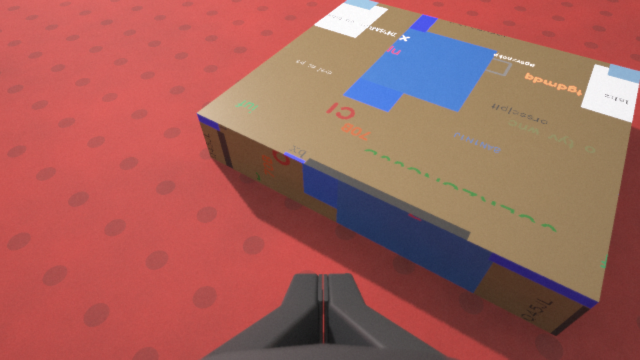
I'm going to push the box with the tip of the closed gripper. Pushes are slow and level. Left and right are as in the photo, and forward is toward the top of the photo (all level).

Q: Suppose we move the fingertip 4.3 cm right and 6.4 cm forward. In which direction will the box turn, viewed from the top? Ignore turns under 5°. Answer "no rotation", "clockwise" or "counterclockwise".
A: counterclockwise

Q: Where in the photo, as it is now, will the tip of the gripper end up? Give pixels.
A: (433, 152)

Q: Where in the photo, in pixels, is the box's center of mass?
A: (423, 114)
